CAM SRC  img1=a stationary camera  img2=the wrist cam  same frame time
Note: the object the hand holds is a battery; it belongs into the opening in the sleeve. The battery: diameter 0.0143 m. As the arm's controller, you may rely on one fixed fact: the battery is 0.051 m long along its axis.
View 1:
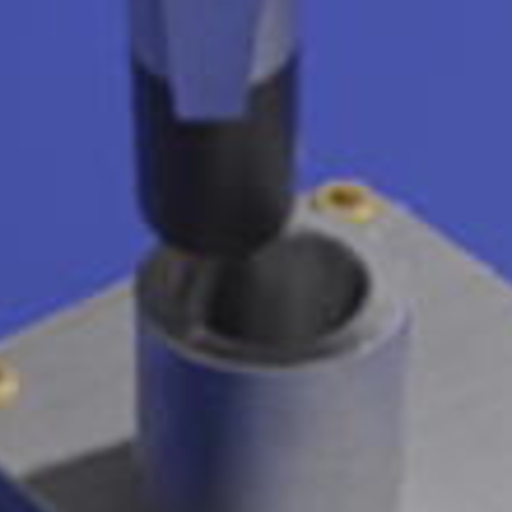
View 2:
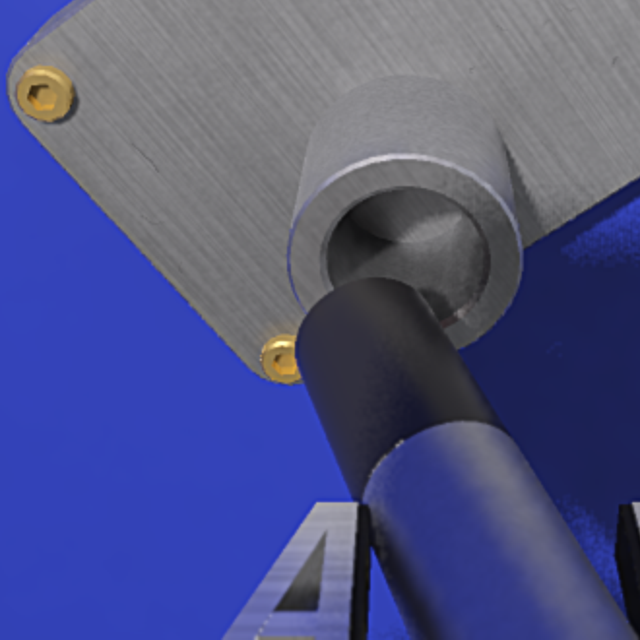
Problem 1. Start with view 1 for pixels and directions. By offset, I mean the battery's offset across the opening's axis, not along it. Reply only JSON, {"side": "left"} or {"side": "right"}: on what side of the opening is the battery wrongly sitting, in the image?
{"side": "left"}
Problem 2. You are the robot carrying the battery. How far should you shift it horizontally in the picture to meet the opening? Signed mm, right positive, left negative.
+4.9 mm
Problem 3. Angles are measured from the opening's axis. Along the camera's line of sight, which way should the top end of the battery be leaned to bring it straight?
Away from the camera
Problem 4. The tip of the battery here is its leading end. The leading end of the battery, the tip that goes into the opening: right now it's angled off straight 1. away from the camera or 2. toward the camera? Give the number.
1
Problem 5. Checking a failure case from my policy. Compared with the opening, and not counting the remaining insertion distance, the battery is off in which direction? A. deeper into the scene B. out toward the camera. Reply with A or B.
A
